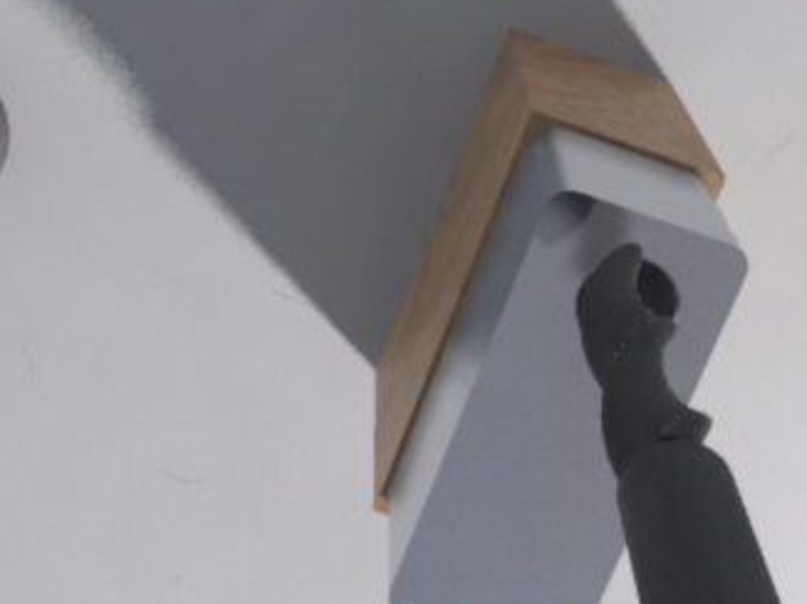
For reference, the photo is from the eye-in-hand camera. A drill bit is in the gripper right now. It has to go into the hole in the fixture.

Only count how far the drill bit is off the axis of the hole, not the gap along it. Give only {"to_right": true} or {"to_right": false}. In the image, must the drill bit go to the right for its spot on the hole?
{"to_right": true}

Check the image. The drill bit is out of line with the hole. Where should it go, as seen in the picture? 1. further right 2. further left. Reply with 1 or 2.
1

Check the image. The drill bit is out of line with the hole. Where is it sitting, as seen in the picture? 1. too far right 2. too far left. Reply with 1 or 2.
2

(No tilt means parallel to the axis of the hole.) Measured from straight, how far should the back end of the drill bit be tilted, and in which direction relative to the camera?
2°, away from the camera

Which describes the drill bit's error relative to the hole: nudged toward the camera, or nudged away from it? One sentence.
It's nudged toward the camera.
